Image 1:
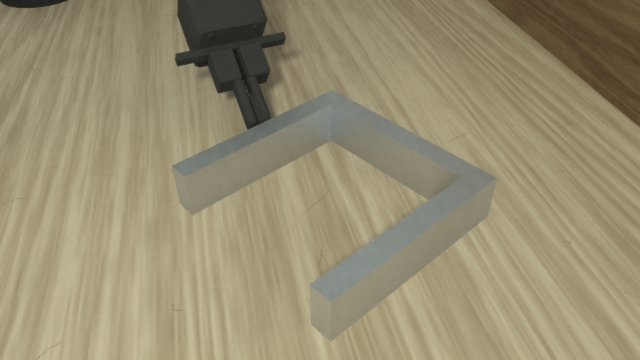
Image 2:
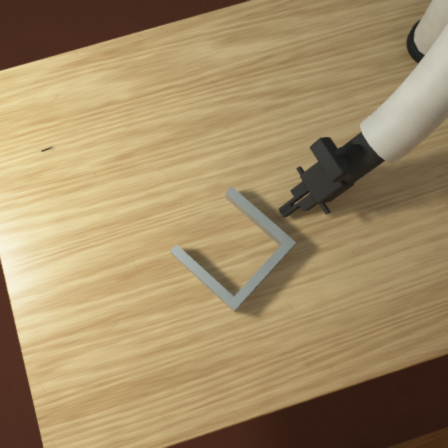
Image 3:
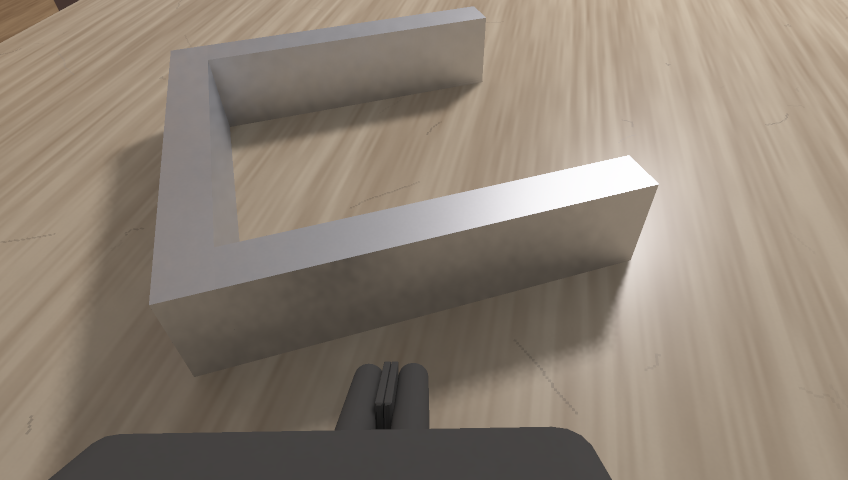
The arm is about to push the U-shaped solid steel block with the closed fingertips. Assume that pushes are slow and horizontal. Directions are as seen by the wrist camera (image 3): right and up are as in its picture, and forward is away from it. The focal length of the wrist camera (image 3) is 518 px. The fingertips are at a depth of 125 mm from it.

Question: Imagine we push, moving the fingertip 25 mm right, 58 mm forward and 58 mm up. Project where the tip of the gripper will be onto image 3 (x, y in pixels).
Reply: [472, 180]

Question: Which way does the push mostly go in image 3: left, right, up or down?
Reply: up

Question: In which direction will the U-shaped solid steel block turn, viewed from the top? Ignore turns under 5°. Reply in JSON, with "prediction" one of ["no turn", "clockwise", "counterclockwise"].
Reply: {"prediction": "counterclockwise"}

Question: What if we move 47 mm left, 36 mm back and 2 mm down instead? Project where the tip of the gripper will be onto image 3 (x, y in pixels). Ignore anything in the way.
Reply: [108, 467]

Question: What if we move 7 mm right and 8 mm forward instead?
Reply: [420, 383]

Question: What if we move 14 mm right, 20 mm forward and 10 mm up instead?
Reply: [445, 337]

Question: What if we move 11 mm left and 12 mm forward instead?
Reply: [355, 379]

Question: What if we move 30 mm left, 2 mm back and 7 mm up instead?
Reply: [266, 364]
